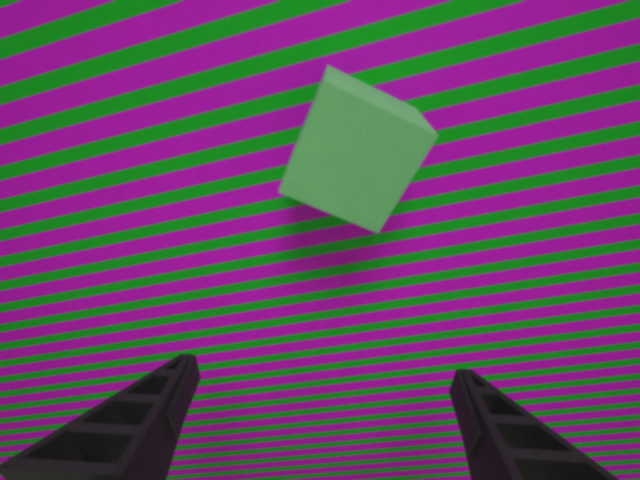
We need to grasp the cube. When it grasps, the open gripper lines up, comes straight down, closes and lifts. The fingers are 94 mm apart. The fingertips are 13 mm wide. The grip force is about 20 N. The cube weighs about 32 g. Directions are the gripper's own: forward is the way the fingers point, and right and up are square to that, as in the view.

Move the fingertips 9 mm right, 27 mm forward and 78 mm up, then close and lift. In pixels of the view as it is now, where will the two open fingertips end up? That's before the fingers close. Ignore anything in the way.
(214, 138) and (510, 149)

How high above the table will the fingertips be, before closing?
15 mm

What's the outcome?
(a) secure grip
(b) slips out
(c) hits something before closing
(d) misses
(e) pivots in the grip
a

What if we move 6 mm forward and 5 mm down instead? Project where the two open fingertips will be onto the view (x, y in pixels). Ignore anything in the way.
(205, 363) and (445, 376)
